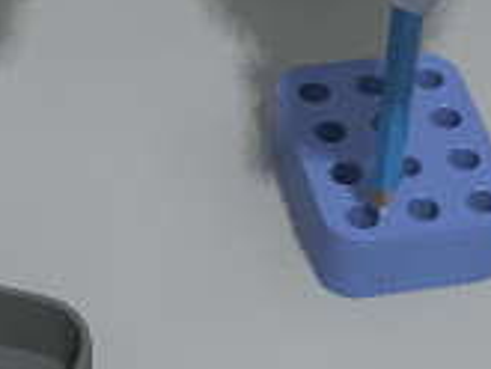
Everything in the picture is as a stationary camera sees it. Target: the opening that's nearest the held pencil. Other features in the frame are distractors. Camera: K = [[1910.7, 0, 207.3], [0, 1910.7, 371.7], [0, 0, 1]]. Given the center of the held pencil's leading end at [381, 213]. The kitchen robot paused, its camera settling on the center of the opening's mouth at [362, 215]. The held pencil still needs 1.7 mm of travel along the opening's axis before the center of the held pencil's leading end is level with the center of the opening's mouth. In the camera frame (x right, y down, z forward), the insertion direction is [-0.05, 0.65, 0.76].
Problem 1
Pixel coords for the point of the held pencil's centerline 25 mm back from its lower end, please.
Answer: [389, 152]
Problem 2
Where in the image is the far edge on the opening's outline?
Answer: [364, 204]
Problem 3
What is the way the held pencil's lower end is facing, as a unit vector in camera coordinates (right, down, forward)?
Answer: [-0.02, 0.65, 0.76]
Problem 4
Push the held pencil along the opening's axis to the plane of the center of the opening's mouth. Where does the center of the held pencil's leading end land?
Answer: [381, 217]
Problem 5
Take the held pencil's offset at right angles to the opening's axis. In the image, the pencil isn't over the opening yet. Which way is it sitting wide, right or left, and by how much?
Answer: Right, 6 mm
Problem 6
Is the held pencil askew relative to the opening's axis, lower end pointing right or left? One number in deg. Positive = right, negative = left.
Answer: 1
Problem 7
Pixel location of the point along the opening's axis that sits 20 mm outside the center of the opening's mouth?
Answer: [369, 167]
